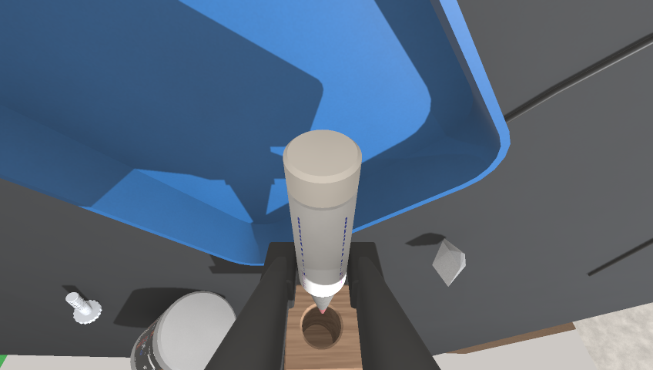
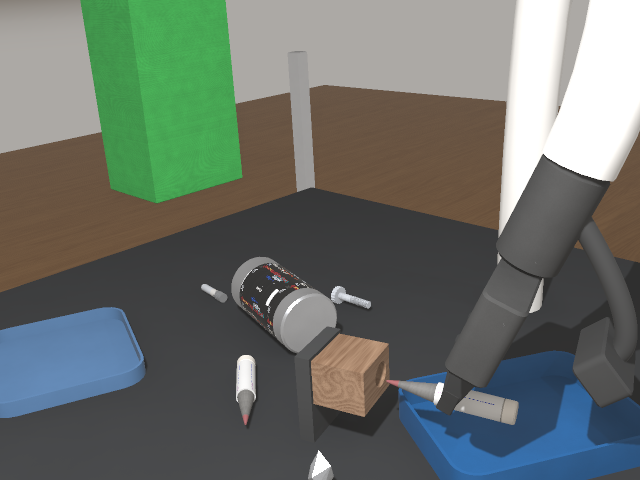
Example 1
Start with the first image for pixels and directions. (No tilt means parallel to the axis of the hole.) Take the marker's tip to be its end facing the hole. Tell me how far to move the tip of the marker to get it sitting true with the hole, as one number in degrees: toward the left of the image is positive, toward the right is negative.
4°
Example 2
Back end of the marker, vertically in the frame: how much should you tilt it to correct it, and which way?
4°, down
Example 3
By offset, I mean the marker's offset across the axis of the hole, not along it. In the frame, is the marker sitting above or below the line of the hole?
Above
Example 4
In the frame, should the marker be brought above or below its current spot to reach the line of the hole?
Below
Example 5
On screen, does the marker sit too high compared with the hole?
Yes
